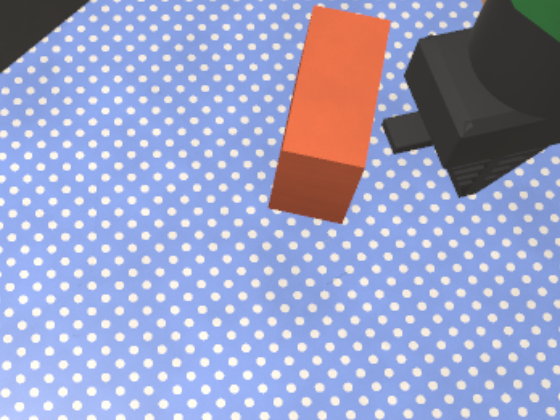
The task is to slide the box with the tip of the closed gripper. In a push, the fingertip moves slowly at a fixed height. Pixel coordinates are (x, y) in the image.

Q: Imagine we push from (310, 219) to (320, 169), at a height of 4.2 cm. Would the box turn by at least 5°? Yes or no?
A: No
